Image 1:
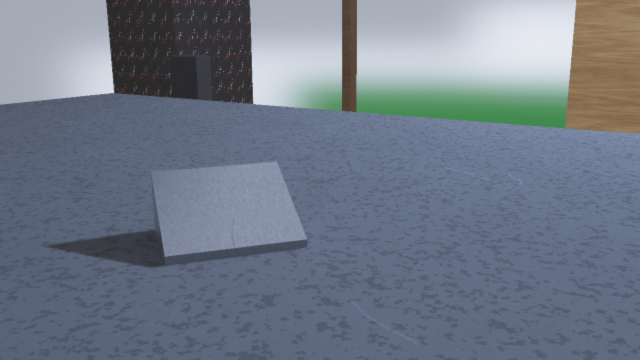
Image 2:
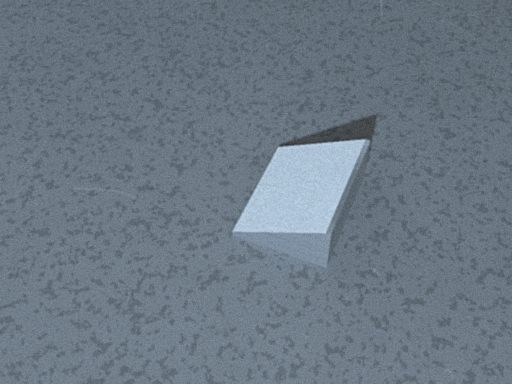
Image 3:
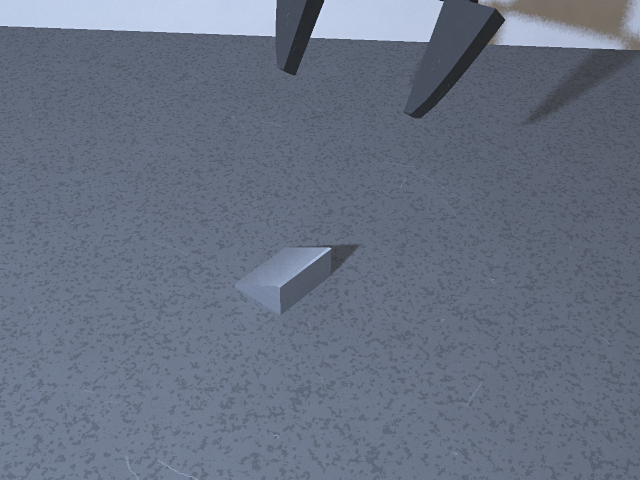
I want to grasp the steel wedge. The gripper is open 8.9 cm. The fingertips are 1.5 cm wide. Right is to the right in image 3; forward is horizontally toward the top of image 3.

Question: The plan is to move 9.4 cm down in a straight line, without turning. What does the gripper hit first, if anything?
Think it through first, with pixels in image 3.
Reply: Path of the gripper's tip: (345, 93) to (341, 215)
Height above the table: 10.9 cm to 1.5 cm
Nothing is in the way.
Answer: Nothing
